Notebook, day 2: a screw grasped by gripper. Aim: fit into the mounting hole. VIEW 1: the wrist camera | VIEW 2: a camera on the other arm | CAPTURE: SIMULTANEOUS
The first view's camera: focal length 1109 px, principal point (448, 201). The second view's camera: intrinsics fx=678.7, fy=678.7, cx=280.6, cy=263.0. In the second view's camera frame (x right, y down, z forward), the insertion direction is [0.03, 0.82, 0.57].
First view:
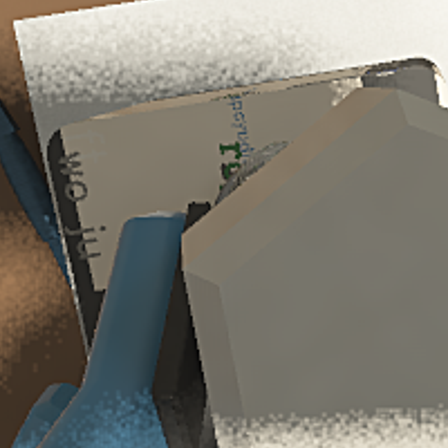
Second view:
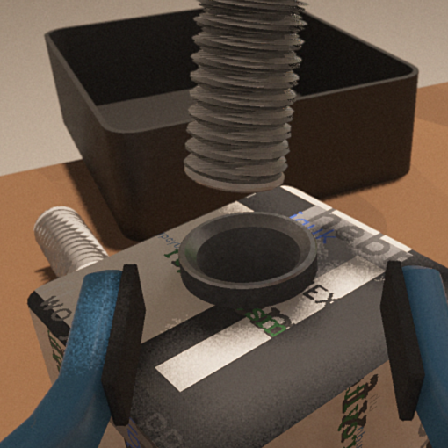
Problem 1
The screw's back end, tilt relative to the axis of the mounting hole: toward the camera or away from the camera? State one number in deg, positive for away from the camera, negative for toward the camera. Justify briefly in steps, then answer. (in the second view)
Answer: If it were straight, the screw would be seen about 63° from end-on
It's seen about 71° from end-on
Its back end leans 71 - 63 = 8° away from the camera, so its tip points toward the camera
Answer: +8

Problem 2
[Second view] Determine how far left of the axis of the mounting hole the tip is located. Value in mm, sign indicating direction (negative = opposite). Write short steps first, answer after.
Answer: Tip at (234, 176), mounting hole at (247, 245)
Gap along the axis ≈ 12.1 mm
Pushed straight in, it lands at (238, 229)
Its miss has a component of 8.3 px left
Scale that way ≈ 5.02 px/mm
Offset = 8.3 / 5.02 = 1.7 mm
Answer: +1.7

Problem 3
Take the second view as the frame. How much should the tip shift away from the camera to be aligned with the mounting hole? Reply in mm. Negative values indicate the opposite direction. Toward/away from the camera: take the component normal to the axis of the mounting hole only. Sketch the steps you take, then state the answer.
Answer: The second view: tip at (234, 176), mounting hole at (247, 245)
The first view: tip at (294, 204), mounting hole at (294, 231)
Let g be the gap along the axis, d the offset away from the second view's camera, and s the offset to the right in the second view
s ≈ -1.7 mm
In the second view it looks 13.6 mm out along the axis: 0.84 g + 0.54 d = 13.6
In the first view it looks -3.4 mm out along the axis: 0.21 g - 0.97 d - 0.07 s = -3.4
Solving: g = 12.2 mm, d = 6.3 mm
Answer: -6.3
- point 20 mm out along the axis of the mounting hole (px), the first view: (279, 256)
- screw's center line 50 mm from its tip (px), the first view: (343, 253)
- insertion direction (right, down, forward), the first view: [-0.03, -0.16, 0.99]
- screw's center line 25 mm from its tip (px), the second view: (248, 42)
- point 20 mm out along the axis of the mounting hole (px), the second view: (241, 152)
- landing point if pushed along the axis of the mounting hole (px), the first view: (302, 192)

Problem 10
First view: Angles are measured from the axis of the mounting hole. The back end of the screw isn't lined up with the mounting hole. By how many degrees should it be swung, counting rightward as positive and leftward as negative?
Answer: -12°

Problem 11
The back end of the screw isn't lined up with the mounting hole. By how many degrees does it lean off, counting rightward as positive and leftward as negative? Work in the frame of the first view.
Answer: +12°
